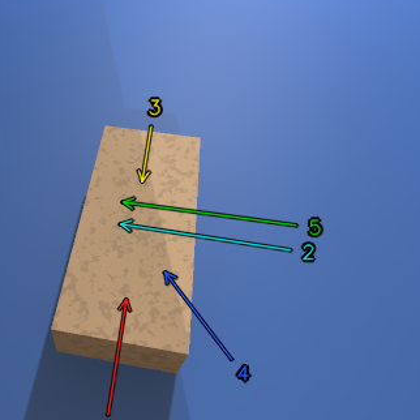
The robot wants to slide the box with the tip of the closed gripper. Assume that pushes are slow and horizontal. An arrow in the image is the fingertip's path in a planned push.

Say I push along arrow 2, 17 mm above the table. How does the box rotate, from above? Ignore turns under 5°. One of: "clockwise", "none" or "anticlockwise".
none
